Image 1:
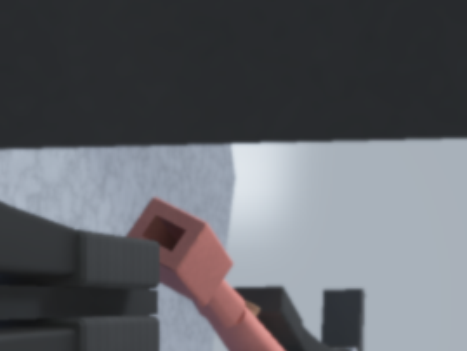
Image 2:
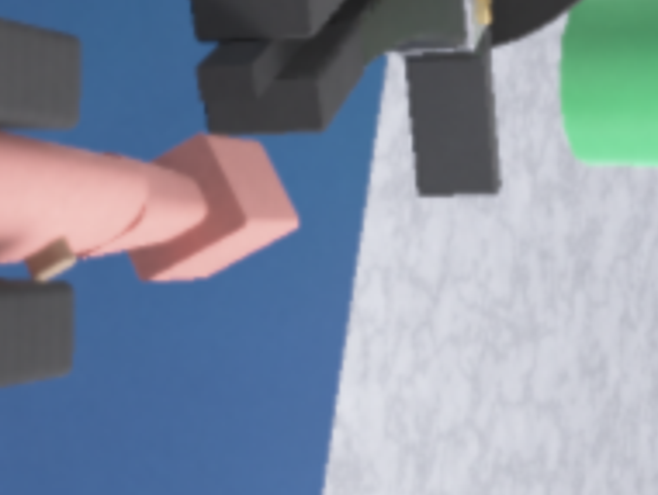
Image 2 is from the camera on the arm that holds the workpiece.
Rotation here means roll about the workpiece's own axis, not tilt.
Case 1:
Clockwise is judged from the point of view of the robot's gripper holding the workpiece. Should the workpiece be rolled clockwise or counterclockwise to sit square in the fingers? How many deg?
29.3 deg clockwise
